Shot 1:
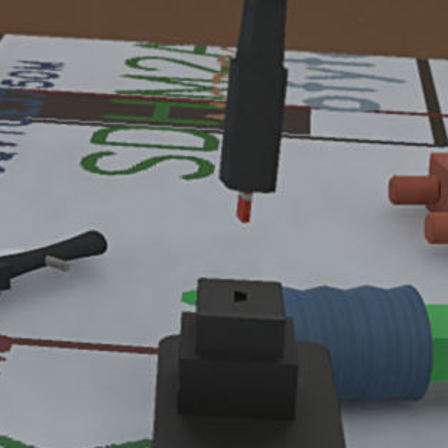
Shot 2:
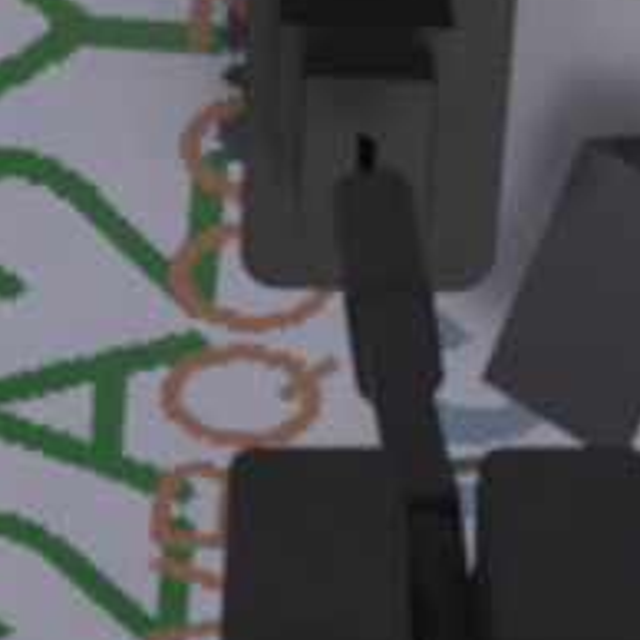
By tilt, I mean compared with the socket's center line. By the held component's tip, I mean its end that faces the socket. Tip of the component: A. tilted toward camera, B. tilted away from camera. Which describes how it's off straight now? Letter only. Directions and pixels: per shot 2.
B
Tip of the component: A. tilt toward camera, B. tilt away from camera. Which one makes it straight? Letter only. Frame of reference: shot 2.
A
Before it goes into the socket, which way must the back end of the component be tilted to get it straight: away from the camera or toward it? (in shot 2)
The back end must be tilted 4° away from the camera.
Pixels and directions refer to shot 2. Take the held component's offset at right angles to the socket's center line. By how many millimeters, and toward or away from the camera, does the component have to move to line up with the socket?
3 mm away from the camera.
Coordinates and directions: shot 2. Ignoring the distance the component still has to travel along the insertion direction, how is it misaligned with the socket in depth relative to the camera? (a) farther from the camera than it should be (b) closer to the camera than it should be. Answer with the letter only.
b
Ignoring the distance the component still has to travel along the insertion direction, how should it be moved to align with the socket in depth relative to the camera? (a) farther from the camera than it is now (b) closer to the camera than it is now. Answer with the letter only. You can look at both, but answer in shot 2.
a
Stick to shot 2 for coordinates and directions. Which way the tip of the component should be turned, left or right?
It should be turned to the right.
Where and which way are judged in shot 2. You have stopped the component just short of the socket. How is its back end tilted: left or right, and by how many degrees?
Right, 3°
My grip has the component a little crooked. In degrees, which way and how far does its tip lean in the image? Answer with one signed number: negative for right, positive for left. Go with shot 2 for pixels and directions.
3°
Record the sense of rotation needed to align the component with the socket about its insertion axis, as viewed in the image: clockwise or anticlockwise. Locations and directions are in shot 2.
clockwise
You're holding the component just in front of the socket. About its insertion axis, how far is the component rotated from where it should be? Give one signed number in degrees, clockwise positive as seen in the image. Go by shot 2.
-10°
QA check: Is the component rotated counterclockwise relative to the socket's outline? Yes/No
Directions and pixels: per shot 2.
Yes
